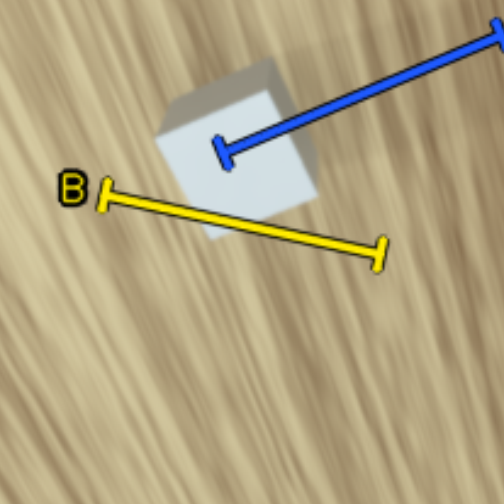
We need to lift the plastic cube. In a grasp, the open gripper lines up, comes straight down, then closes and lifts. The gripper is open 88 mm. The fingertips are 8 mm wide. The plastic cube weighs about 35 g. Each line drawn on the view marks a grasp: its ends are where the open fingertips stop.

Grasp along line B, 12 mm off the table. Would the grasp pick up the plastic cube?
No
